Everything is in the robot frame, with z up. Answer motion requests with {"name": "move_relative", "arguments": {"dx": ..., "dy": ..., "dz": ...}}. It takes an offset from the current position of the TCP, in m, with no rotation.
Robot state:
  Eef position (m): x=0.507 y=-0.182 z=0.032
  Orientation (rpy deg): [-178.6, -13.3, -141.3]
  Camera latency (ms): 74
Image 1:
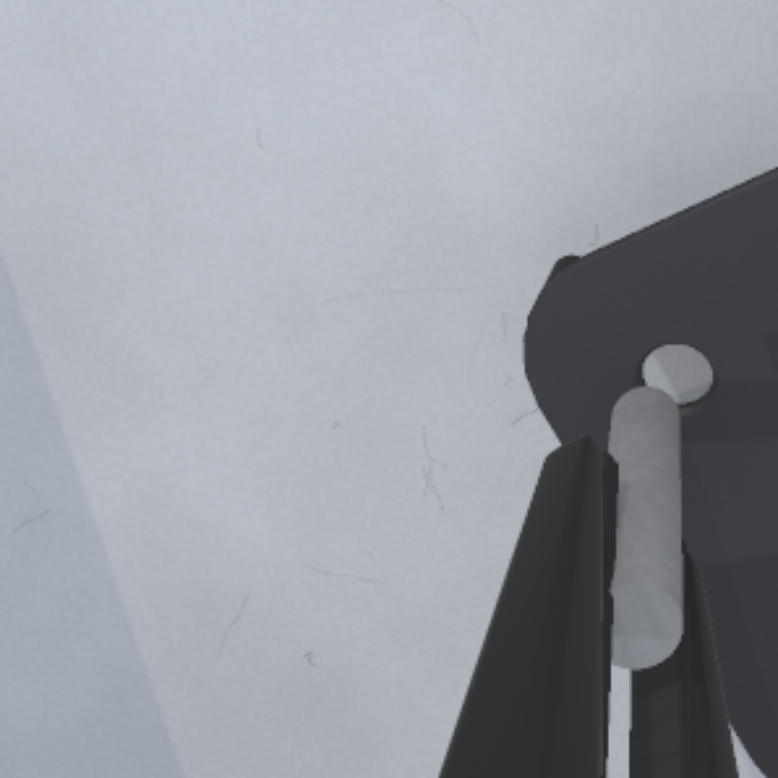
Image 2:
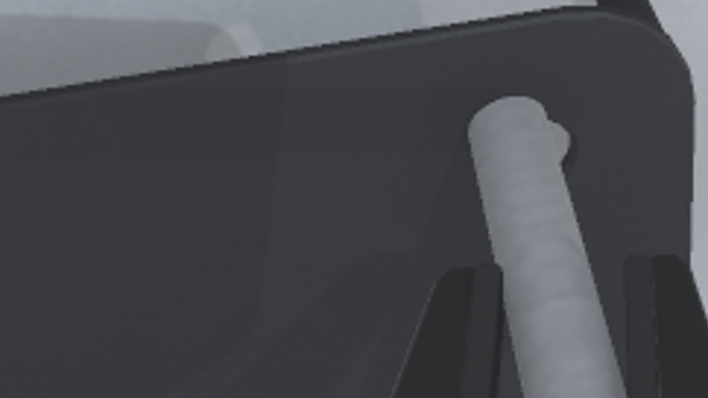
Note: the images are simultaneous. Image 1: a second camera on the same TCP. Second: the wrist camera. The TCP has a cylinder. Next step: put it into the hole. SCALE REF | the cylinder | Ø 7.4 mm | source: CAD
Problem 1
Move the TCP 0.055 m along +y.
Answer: {"name": "move_relative", "arguments": {"dx": 0.000, "dy": 0.055, "dz": 0.000}}
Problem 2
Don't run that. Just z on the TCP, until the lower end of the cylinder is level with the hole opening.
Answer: {"name": "move_relative", "arguments": {"dx": 0.000, "dy": 0.000, "dz": -0.001}}
